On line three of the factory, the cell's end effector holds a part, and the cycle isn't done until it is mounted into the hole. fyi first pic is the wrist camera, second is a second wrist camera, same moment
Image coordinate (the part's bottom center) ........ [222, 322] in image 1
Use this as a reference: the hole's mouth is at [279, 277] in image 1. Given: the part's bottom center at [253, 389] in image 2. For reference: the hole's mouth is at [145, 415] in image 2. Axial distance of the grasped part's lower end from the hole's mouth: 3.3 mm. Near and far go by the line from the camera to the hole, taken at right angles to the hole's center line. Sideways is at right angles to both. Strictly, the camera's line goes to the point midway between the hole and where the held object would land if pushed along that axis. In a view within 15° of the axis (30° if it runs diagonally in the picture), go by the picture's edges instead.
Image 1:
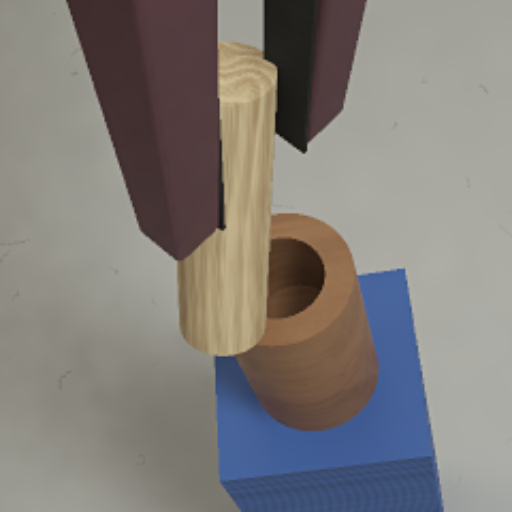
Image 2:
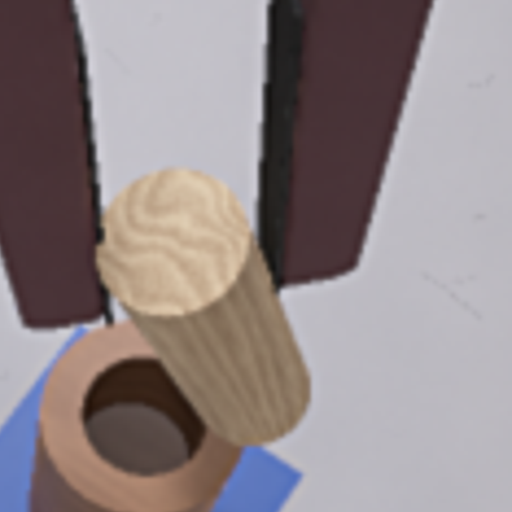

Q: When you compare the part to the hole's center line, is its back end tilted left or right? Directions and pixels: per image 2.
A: Left
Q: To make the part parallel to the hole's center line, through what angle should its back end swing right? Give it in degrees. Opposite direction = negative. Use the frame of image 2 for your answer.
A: +16
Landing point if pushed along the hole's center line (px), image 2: [247, 401]
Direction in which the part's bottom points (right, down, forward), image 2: [0.18, 0.23, 0.95]
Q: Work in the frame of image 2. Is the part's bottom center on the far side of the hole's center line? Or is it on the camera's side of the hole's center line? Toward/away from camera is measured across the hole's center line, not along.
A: Far side
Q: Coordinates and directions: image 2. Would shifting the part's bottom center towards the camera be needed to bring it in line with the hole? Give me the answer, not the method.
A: Yes
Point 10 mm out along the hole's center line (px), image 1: [265, 241]
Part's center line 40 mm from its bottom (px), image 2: [171, 242]
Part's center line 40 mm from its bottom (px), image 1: [223, 73]
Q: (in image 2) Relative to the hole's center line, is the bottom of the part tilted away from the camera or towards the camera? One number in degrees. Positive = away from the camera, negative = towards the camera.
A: +11
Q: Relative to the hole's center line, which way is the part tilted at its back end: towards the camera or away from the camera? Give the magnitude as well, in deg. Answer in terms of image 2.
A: Towards, 11 degrees
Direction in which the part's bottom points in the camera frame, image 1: [-0.02, 0.68, 0.73]
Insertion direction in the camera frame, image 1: [0.20, 0.46, 0.87]
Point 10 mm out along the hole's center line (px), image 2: [156, 380]
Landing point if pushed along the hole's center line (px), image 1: [228, 333]
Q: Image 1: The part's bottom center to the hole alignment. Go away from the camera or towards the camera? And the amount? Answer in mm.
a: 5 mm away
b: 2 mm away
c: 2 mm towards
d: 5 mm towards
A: a
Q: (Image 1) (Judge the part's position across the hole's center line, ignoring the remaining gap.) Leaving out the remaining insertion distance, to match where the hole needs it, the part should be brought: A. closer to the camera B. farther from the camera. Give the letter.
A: B
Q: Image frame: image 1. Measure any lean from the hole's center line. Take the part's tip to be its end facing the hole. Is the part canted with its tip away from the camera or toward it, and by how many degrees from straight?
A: Tip toward the camera, 10°
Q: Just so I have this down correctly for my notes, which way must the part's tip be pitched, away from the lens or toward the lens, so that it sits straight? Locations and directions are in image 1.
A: Away
